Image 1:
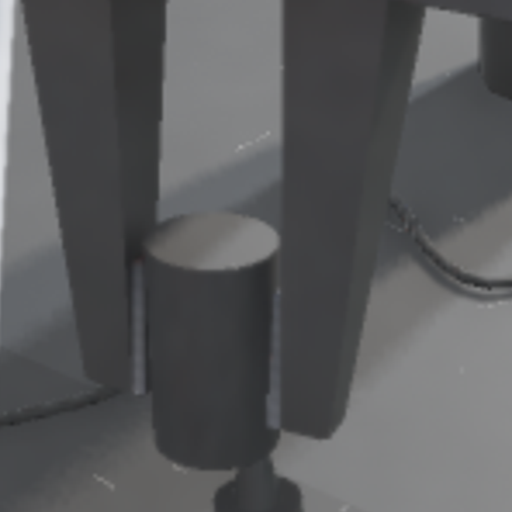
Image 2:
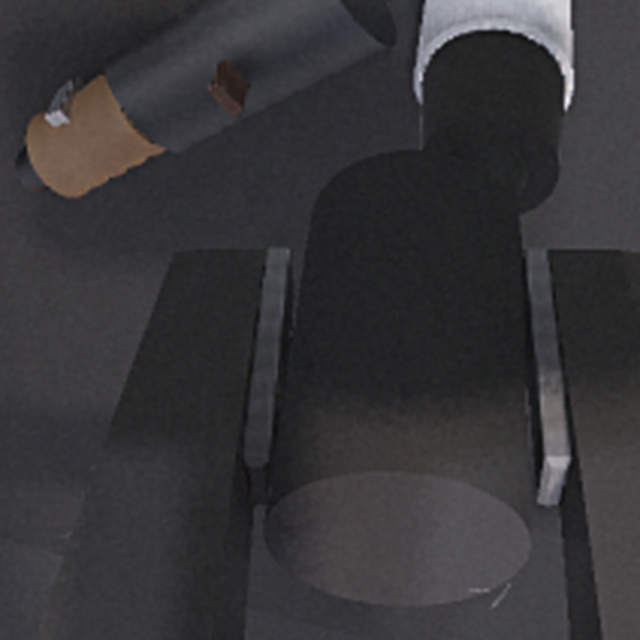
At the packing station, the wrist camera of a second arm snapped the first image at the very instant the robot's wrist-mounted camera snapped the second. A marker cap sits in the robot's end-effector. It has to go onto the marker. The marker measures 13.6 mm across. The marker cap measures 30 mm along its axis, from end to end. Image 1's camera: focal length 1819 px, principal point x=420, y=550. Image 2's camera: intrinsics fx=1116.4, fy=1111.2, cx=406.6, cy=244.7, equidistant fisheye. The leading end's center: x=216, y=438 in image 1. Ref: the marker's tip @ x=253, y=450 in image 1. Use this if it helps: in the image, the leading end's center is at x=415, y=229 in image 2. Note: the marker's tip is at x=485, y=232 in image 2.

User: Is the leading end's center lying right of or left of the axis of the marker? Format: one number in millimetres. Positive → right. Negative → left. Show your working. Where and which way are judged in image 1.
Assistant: Leading end at x=216, y=438, marker at x=253, y=450
Gap along the axis ≈ 0.6 mm
Pushed straight on, it lands at x=217, y=442
Its miss has a component of 35.9 px left
Scale that way ≈ 7.37 px/mm
Offset = 35.9 / 7.37 = 4.9 mm
Answer: -4.9

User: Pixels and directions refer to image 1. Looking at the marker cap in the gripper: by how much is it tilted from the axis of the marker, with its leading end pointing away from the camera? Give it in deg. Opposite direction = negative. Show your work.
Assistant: If it were straight, the marker cap would be seen about 58° from end-on
It's seen about 59° from end-on
Its rear end leans 59 - 58 = 1° away from the camera, so its leading end points towards the camera
Answer: -1

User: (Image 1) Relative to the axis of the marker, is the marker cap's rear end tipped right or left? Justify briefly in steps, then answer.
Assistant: Leading end at x=216, y=438
20 mm back along its center line: x=213, y=307
If it were straight, that would be at x=205, y=308
The difference has a component of 8.4 px right
At about 7.72 px/mm, that's 8.4 / 7.72 = 1.1 mm
Its rear end leans asin(1.1 / 20) = 3° that way, so its leading end points left
Answer: right

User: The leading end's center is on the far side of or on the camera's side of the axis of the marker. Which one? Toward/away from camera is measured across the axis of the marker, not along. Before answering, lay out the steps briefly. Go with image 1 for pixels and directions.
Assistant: Image 1: leading end at x=216, y=438, marker at x=253, y=450
Image 2: leading end at x=415, y=229, marker at x=485, y=232
Let g be the gap along the axis, d the offset away from image 1's camera, and s the offset to the right in image 1
s ≈ -4.9 mm
In image 1 it looks 2.0 mm out along the axis: 0.85 g + 0.53 d + 0.01 s = 2.0
In image 2 it looks 0.0 mm out along the axis: 0.71 g - 0.64 d - 0.3 s = 0.0
Solving: g = 0.6 mm, d = 2.9 mm
Answer: far side

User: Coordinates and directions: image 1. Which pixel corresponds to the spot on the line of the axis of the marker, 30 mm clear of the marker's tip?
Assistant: x=238, y=249

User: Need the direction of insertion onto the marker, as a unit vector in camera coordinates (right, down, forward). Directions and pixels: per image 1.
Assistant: [0.01, 0.81, 0.58]

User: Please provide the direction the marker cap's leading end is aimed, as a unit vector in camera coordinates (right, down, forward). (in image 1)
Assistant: [-0.04, 0.82, 0.57]

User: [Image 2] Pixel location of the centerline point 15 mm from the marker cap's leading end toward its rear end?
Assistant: x=407, y=371

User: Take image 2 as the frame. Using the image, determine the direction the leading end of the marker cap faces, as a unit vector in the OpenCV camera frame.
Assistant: [0.05, -0.70, 0.72]

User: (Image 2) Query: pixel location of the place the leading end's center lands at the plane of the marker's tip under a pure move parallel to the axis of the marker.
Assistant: x=416, y=224
